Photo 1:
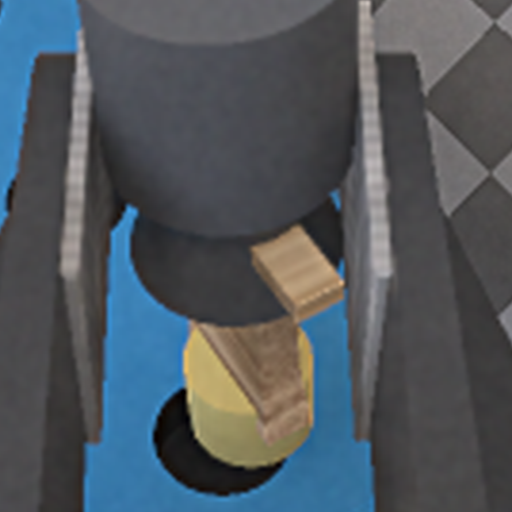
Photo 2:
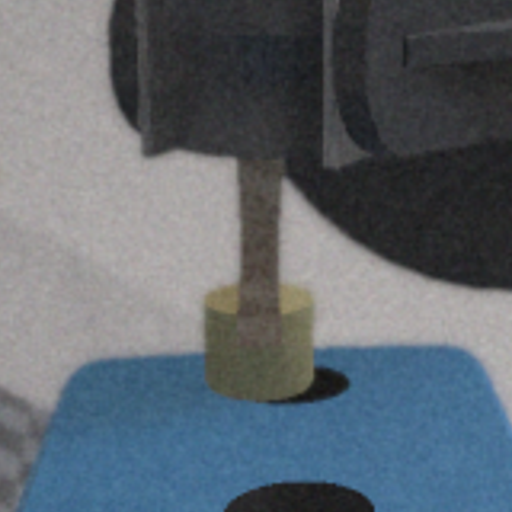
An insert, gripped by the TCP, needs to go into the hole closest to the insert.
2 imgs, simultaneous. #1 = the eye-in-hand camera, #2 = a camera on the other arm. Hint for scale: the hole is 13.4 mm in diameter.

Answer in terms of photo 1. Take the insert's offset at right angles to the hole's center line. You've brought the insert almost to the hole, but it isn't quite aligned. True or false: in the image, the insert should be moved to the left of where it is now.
True
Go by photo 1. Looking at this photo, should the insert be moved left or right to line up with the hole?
It should be moved left.
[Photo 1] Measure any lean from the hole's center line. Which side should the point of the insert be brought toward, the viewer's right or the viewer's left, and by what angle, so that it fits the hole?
The viewer's left, 3.1°
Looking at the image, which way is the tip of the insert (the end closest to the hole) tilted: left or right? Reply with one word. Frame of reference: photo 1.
right
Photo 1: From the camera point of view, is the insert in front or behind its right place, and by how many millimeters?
Behind, 1.8 mm
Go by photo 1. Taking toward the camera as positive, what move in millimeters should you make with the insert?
1.8 mm
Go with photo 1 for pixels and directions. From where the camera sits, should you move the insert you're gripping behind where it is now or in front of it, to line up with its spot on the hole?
In front
